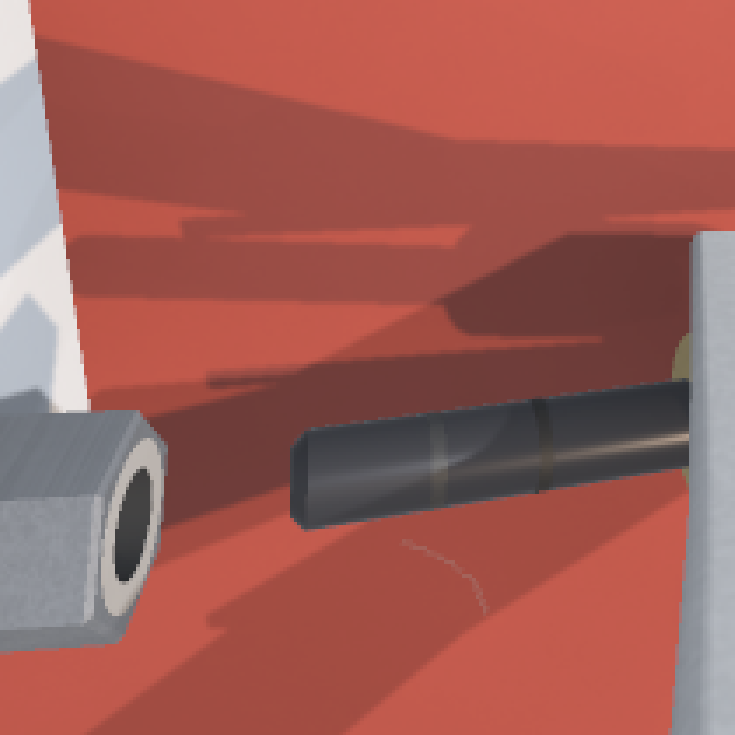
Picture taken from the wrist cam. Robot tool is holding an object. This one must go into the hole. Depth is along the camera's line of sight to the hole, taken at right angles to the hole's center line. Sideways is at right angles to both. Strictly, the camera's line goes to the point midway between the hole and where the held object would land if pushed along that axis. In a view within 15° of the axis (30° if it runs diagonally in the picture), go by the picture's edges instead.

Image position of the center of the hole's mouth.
[133, 523]

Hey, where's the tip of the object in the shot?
[290, 481]

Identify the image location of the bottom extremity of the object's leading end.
[290, 517]

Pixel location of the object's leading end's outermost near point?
[291, 480]

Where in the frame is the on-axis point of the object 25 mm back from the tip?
[639, 429]

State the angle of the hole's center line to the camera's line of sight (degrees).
73°

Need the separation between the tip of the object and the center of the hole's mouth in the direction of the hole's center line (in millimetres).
9.0 mm

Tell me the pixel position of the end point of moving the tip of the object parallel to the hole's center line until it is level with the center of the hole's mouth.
[149, 489]

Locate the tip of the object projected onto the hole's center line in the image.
[280, 514]

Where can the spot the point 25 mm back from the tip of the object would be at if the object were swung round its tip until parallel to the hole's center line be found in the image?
[656, 460]

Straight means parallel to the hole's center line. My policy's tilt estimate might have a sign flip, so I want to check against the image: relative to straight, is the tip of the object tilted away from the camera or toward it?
The tip is tilted toward the camera.

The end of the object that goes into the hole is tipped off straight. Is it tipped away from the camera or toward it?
toward

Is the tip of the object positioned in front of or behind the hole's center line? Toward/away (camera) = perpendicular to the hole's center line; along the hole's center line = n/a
Behind

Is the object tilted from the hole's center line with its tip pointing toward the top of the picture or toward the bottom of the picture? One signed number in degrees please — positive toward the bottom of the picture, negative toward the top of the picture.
5
